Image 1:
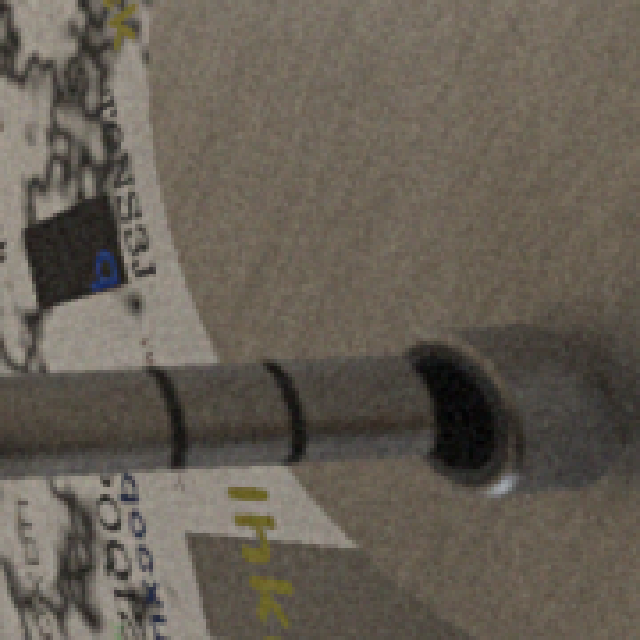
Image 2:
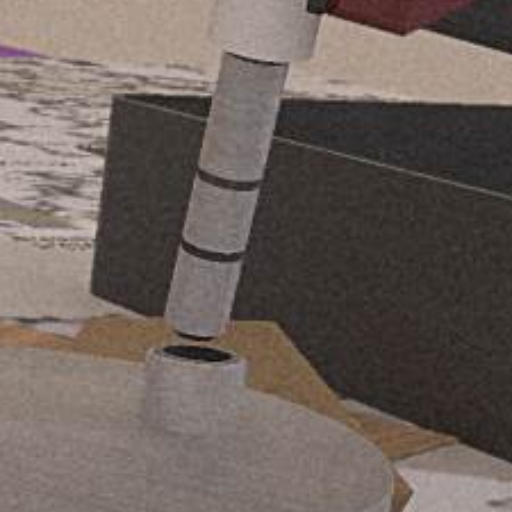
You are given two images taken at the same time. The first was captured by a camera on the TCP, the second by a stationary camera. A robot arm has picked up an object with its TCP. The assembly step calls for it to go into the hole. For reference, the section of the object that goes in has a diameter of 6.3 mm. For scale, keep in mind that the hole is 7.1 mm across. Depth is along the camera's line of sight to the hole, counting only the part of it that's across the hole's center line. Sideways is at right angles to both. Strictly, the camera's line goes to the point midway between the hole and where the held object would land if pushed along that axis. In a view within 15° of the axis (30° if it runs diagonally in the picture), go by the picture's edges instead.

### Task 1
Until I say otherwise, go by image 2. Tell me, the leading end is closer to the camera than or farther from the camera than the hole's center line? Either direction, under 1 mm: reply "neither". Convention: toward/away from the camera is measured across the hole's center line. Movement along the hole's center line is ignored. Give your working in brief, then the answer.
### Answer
Image 2: leading end at (193, 332), hole at (197, 353)
Image 1: leading end at (417, 403), hole at (447, 412)
Let g be the gap along the axis, d the offset away from image 2's camera, and s the offset to the right in image 2
s ≈ -0.7 mm
In image 2 it looks 2.1 mm out along the axis: 0.98 g + 0.21 d = 2.1
In image 1 it looks 1.5 mm out along the axis: 0.74 g - 0.55 d + 0.39 s = 1.5
Solving: g = 2.2 mm, d = -0.3 mm
=> neither
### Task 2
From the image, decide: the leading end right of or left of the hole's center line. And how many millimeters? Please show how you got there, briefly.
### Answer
Leading end at (193, 332), hole at (197, 353)
Gap along the axis ≈ 2.2 mm
Pushed straight in, it lands at (190, 353)
Its miss has a component of 7.2 px left
Scale that way ≈ 9.93 px/mm
Offset = 7.2 / 9.93 = 0.7 mm
=> 0.7 mm left
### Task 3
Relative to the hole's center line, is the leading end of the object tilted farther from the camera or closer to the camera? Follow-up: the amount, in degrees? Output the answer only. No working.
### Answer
11 deg farther
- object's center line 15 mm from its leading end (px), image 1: (189, 416)
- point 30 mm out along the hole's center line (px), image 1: (28, 453)
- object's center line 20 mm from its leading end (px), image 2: (236, 145)
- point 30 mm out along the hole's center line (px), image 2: (237, 54)
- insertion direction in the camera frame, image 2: [-0.08, 0.95, 0.30]
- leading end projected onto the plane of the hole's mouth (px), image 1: (446, 401)
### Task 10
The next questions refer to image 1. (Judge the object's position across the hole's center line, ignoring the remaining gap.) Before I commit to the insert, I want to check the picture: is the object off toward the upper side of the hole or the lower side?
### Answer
It's off toward the upper side in the picture.
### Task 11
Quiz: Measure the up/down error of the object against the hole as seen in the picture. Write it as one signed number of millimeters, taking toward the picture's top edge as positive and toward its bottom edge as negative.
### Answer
+0.7 mm
